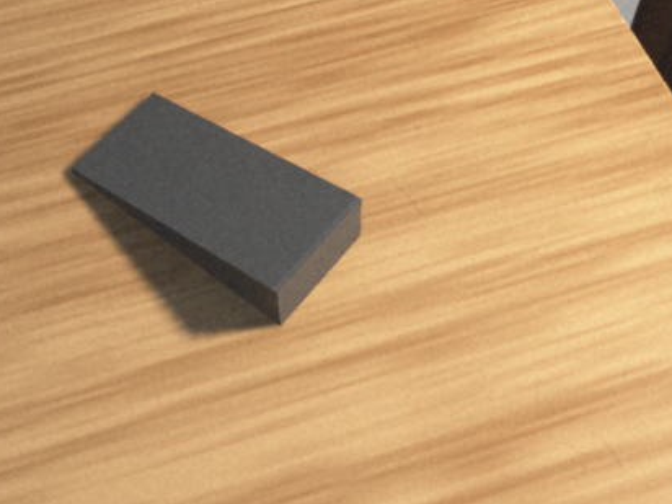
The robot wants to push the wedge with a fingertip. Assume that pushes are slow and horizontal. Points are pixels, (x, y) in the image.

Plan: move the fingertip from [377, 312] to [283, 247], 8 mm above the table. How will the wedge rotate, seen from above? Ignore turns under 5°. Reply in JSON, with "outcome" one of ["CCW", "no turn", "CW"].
{"outcome": "no turn"}
